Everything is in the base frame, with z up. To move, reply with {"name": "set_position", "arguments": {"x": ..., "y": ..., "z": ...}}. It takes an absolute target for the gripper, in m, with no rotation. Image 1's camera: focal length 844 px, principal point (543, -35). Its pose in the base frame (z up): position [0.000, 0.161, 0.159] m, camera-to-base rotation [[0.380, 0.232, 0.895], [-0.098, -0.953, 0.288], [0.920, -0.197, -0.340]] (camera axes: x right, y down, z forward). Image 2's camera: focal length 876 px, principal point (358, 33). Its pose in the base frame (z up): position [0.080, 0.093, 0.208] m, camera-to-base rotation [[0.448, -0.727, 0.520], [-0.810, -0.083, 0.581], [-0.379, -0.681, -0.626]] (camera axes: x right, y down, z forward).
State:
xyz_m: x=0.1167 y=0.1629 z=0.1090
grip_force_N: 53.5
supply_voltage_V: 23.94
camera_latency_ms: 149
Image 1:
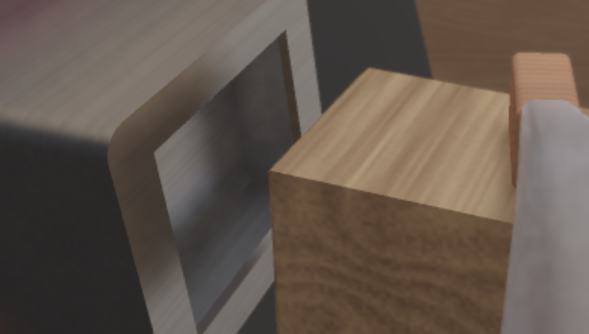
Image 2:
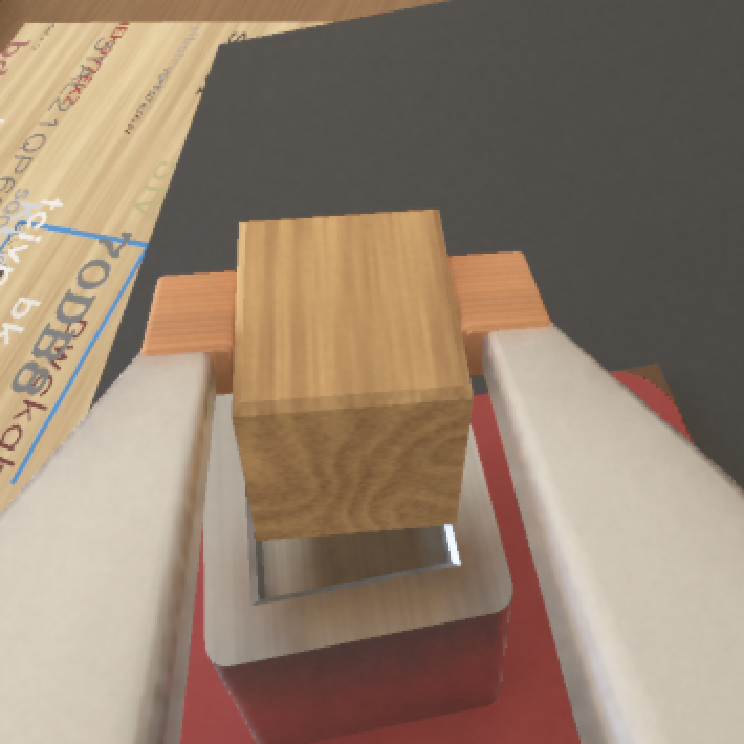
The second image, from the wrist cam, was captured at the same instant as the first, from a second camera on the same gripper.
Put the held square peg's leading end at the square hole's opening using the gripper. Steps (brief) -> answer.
Now at x=0.1167 y=0.1629 z=0.1090
Move by x=-0.0041 y=0.0041 z=-0.0100
x: 0.1167 - 0.0041 = 0.1126
y: 0.1629 + 0.0041 = 0.1670
z: 0.1090 - 0.0100 = 0.0990
Answer: {"name": "set_position", "arguments": {"x": 0.1126, "y": 0.1670, "z": 0.0990}}
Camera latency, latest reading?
149 ms
